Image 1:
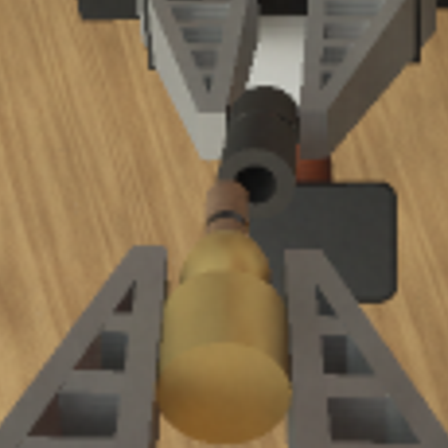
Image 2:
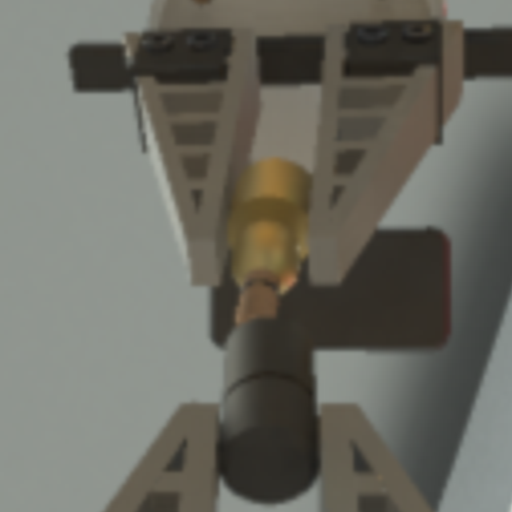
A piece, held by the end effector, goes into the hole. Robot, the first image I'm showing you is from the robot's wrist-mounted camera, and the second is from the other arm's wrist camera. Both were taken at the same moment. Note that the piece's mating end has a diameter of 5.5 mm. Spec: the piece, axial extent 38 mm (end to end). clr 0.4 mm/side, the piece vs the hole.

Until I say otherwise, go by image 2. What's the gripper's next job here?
Swing the piece's tail end 5° left and 4° away from the camera, pivoting on its tip. Move the piece 2.1 mm right and 6.4 mm toward the camera. Then push it straight in.

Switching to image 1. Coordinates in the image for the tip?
(226, 197)

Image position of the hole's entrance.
(255, 184)

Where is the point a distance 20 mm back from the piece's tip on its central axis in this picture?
(225, 289)

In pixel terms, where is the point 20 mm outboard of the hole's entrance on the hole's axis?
(243, 256)

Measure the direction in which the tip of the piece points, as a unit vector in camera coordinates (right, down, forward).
[0.02, -0.54, 0.84]

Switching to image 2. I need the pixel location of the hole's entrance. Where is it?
(269, 353)

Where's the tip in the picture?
(254, 329)

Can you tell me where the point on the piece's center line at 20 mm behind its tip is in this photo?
(266, 253)

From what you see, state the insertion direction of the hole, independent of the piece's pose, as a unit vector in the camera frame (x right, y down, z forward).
[0.00, 0.55, -0.83]

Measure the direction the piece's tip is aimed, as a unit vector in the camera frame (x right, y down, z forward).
[-0.08, 0.60, -0.79]

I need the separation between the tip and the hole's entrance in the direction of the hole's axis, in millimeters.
15.7

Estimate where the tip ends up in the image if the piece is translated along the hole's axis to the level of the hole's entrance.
(252, 394)

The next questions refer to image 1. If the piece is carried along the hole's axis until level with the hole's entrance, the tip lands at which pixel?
(237, 144)
